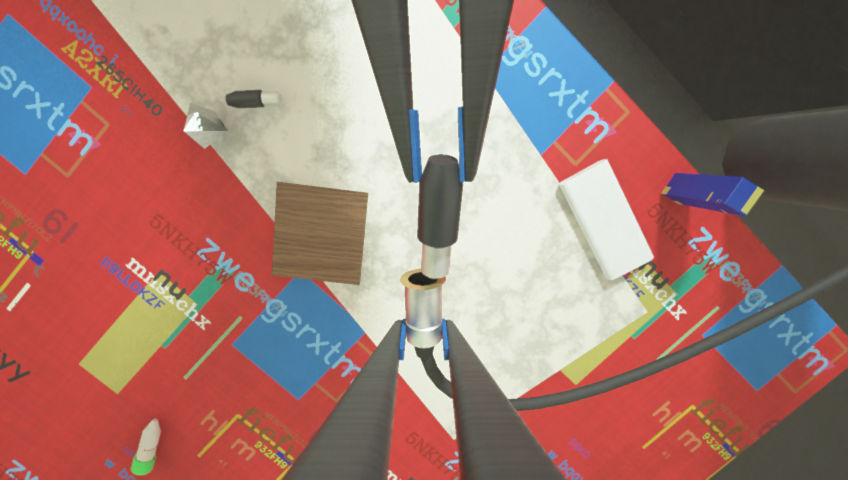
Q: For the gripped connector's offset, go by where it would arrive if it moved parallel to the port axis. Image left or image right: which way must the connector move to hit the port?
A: Image left
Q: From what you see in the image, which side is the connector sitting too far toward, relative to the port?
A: The right
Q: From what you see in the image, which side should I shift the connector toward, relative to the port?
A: The left
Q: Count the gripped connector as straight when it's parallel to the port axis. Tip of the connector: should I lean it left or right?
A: Right.
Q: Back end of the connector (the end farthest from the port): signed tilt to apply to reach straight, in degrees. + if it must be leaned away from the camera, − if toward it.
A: 9°
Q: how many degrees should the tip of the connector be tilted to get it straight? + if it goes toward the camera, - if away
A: +9°
